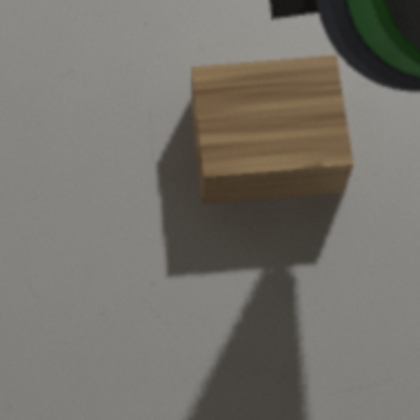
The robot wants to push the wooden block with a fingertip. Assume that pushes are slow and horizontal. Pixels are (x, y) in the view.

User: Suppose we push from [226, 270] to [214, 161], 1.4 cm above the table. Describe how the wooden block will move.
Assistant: It slides, and turns clockwise by about 20° (seen from above).
